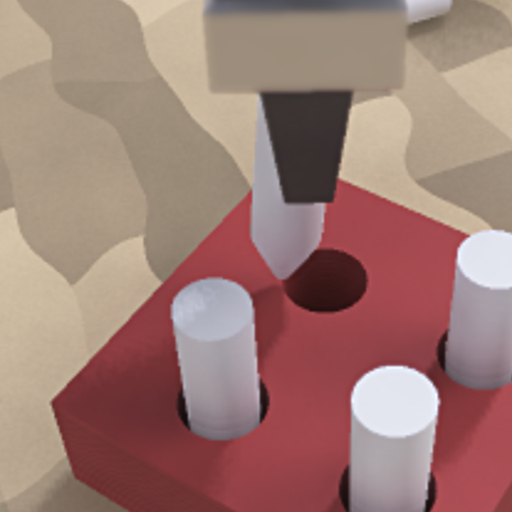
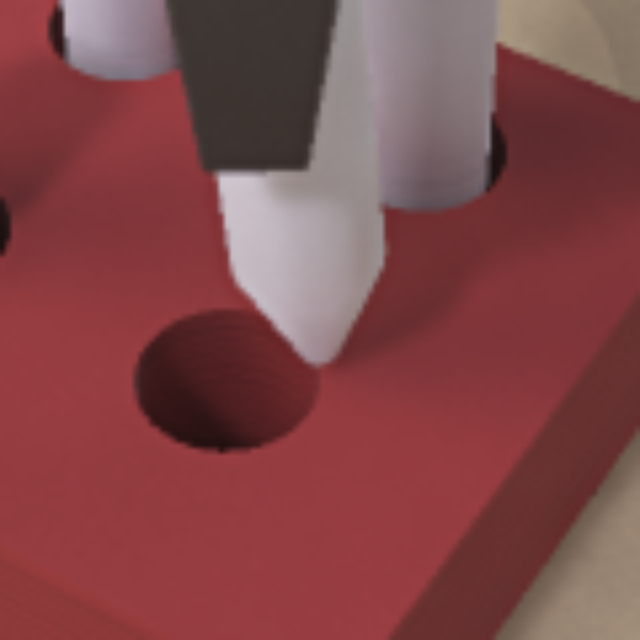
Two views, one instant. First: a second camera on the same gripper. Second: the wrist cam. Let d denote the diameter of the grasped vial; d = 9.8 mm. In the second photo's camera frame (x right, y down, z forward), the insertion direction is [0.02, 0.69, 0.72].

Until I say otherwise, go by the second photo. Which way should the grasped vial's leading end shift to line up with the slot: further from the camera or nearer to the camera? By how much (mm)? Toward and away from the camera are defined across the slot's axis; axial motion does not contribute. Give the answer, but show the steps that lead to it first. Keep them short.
The second photo: tip at [319, 350], slot at [227, 378]
The first photo: tip at [282, 272], slot at [325, 280]
Let g be the gap along the axis, d the offset away from the second photo's camera, and s the offset to the right in the second photo
s ≈ 6.1 mm
In the second photo it looks 1.6 mm out along the axis: 0.65 g + 0.76 d - 0.02 s = 1.6
In the first photo it looks 1.1 mm out along the axis: 0.66 g - 0.75 d - 0.01 s = 1.1
Solving: g = 2.2 mm, d = 0.4 mm
=> Nearer, 0.4 mm
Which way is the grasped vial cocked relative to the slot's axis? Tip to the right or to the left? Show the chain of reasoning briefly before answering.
Tip at [319, 350]
10 mm back along its center line: [306, 241]
If it were straight, that would be at [320, 245]
The difference has a component of 14.2 px to the left
At about 16.01 px/mm, that's 14.2 / 16.01 = 0.9 mm
Its tail end leans asin(0.9 / 10) = 5° that way, so its tip points to the right
=> Right
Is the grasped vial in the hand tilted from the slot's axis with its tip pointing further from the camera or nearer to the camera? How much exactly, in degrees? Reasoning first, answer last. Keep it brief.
If it were straight, the grasped vial would be seen about 41° from end-on
It's seen about 44° from end-on
Its tail end leans 44 - 41 = 3° further from the camera, so its tip points nearer to the camera
=> Nearer, 3 deg
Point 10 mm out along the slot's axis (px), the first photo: [324, 232]
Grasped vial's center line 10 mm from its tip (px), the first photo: [286, 226]
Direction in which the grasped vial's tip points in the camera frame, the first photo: [-0.06, 0.66, 0.75]
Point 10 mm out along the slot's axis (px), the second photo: [223, 275]
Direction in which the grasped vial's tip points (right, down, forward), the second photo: [0.11, 0.72, 0.68]
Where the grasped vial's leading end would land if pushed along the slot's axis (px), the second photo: [319, 372]
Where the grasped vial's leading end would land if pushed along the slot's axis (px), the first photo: [282, 282]
